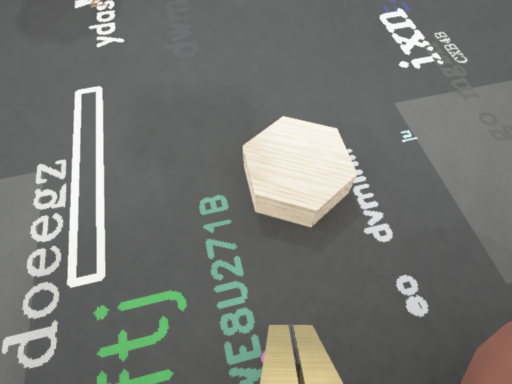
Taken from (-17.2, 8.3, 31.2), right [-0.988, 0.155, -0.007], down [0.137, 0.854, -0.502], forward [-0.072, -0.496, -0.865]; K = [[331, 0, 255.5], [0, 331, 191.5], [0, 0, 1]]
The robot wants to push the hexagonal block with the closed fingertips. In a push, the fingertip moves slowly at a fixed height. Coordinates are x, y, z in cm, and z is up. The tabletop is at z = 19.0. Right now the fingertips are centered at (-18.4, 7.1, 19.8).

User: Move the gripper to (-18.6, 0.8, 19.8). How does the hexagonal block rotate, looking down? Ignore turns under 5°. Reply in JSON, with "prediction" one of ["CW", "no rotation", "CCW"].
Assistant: {"prediction": "CW"}
